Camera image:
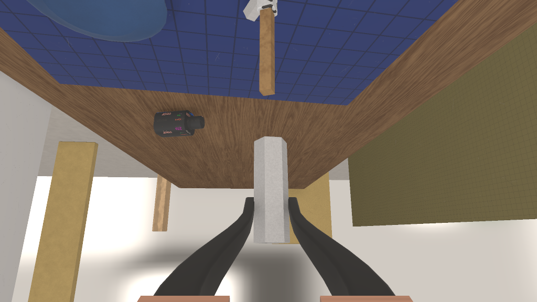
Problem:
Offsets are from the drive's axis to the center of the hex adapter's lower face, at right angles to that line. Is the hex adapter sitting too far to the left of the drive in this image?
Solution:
No
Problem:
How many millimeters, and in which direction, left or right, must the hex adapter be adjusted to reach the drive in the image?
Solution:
2 mm, left
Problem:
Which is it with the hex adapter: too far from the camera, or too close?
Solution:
Too close to the camera, 7 mm.
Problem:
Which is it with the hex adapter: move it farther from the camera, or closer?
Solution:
Move it farther from the camera, 7 mm.
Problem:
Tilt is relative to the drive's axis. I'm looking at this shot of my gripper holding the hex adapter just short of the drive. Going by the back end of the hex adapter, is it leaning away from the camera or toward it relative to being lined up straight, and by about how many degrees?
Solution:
Toward the camera, 4.1°
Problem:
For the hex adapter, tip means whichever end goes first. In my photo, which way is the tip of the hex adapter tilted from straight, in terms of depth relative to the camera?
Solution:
Away from the camera
